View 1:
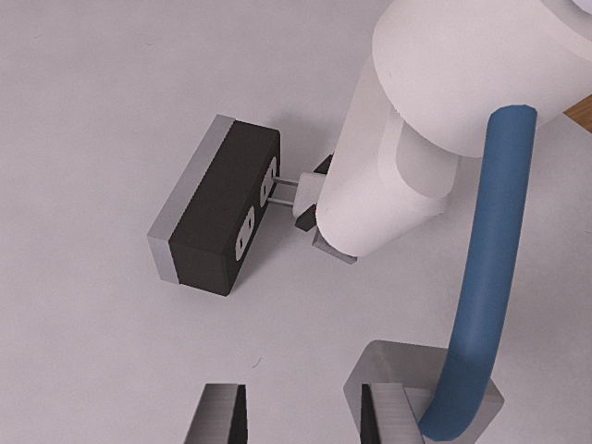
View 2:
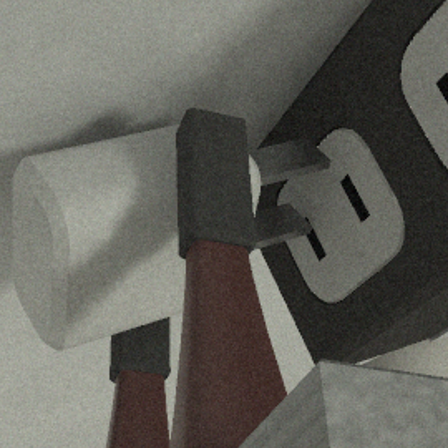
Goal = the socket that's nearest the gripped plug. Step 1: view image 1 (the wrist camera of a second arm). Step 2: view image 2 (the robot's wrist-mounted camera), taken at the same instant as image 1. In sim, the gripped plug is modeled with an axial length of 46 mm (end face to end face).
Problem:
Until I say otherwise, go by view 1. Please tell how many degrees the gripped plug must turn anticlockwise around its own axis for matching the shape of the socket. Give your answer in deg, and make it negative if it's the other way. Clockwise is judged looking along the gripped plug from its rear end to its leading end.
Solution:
-23
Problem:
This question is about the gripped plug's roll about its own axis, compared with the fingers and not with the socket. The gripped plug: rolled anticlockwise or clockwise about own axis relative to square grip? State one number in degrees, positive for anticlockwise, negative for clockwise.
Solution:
16
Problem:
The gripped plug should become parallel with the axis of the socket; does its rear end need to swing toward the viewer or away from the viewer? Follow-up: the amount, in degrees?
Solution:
Toward, 1°
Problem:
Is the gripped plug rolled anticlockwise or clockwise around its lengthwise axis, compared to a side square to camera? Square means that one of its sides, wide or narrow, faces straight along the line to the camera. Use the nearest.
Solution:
Clockwise
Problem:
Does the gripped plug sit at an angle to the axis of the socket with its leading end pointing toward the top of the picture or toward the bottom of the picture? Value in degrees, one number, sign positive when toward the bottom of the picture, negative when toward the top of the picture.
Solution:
4
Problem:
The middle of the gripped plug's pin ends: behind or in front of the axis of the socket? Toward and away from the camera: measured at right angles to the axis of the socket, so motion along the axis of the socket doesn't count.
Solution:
Behind
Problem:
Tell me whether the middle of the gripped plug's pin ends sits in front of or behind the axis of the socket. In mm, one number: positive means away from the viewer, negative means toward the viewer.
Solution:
4.9
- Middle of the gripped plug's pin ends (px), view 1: x=270, y=189
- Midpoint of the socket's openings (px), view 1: x=268, y=181
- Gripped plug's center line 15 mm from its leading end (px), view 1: x=296, y=194
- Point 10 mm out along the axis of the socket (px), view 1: x=286, y=186
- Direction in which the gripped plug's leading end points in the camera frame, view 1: [-0.97, -0.19, 0.13]
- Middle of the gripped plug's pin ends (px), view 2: x=310, y=185
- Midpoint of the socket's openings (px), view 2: x=333, y=219
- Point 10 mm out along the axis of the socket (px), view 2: x=280, y=231
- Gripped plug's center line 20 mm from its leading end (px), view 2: x=199, y=215
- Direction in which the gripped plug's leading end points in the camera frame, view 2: [0.88, -0.24, 0.42]
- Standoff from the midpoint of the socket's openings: 1.0 mm
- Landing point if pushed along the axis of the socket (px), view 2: x=315, y=184
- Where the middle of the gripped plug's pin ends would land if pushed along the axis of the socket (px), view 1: x=268, y=189
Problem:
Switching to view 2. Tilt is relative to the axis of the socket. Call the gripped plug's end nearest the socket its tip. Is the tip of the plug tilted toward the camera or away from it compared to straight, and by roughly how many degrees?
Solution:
Toward the camera, 3°
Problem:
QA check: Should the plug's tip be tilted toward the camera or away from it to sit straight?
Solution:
The tip should be tilted 3° away from the camera.
